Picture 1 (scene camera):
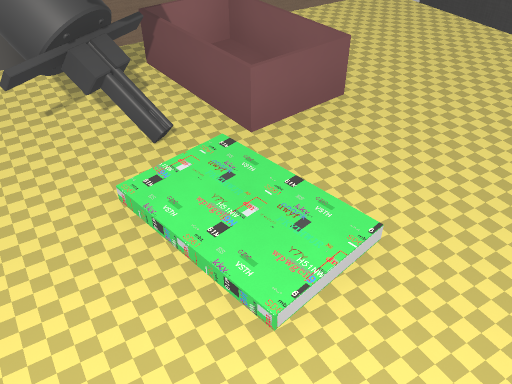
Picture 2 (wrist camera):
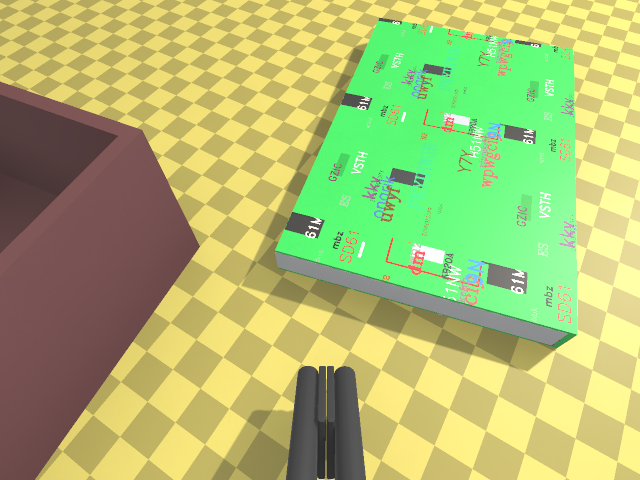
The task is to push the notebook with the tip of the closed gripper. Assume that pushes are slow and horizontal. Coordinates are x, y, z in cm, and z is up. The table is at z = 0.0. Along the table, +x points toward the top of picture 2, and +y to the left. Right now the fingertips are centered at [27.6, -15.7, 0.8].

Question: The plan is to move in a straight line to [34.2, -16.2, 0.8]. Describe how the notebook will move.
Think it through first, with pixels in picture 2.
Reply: The push goes from [326, 392] to [336, 200].
In picture 2, it goes mostly up.
The center of mass is at [446, 143].
The push's line passes left of the center of mass.
Pushing up, left of the center of mass, turns it clockwise.
Answer: It slides, and turns clockwise by about 10° (seen from above).

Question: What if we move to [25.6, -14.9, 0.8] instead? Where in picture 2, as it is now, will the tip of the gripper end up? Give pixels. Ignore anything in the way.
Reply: [292, 478]

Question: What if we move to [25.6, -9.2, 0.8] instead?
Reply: [63, 477]
